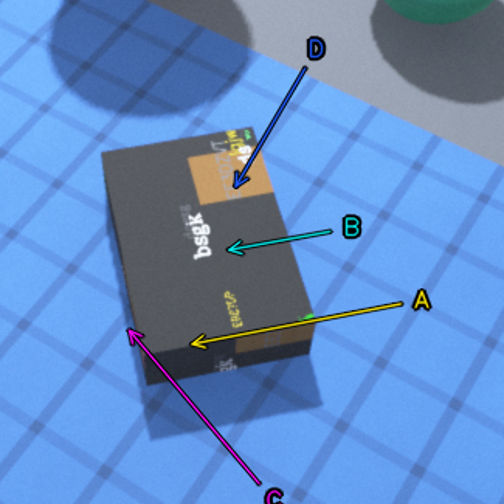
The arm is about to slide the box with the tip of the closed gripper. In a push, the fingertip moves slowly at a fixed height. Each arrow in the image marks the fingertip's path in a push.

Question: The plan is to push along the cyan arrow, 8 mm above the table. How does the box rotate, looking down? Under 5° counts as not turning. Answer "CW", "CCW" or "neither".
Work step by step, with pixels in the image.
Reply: The push goes from [330, 231] to [229, 249].
In the image, it goes mostly left.
The center of mass is at [202, 250].
The push's line passes through the center of mass.
Pushing left, through the center of mass, slides it with almost no turn.
Answer: neither
